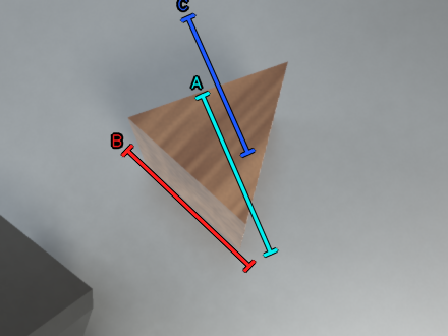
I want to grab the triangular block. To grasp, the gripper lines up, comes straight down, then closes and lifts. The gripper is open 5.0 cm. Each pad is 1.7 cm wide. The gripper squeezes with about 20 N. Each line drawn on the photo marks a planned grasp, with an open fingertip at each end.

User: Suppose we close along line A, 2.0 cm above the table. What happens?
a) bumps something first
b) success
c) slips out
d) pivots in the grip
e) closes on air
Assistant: b
